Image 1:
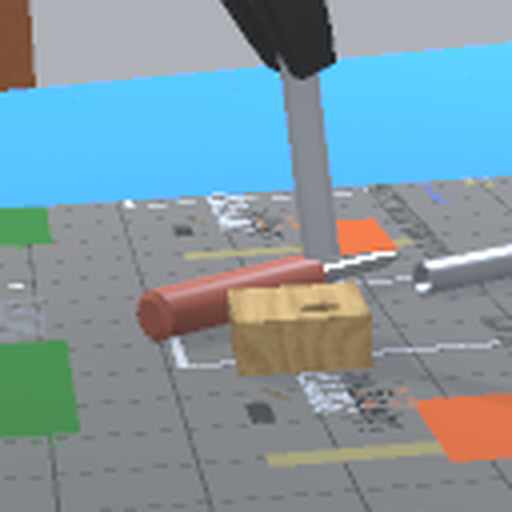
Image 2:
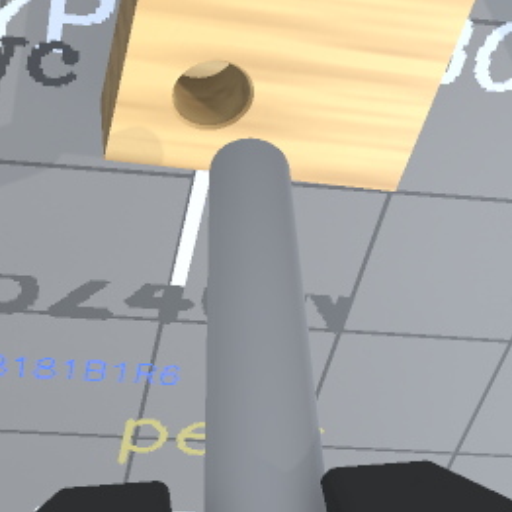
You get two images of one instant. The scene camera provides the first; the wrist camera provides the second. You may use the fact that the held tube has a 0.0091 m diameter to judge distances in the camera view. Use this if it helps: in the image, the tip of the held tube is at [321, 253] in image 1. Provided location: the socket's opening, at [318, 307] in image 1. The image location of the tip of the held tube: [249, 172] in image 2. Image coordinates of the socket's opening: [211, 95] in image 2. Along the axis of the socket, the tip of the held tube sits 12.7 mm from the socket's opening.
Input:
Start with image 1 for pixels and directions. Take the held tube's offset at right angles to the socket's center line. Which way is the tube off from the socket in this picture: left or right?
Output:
right
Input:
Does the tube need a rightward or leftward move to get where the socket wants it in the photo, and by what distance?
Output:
Leftward, 1 mm
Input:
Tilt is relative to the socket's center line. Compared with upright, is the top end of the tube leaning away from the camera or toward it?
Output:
toward
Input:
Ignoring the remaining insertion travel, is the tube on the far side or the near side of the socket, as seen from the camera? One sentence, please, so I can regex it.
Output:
It is on the far side.
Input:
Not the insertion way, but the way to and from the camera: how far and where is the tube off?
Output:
3 mm too far from the camera
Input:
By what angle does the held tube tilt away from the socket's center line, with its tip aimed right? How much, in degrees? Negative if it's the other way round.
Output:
3.9
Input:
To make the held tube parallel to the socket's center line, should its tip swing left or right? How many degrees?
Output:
Left, 3.9 degrees
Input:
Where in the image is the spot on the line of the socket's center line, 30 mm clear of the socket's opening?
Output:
[312, 185]
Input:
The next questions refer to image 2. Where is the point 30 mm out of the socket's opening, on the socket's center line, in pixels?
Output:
[250, 267]
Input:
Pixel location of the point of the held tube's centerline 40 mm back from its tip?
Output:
[262, 445]
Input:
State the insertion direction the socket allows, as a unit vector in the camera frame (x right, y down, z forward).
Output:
[-0.04, -0.55, 0.84]
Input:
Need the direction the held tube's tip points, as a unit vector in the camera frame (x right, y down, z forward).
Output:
[0.10, -0.45, 0.89]
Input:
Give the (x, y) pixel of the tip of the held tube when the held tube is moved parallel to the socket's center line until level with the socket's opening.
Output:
[233, 108]
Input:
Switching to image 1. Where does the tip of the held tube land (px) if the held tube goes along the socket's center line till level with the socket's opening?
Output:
[323, 304]
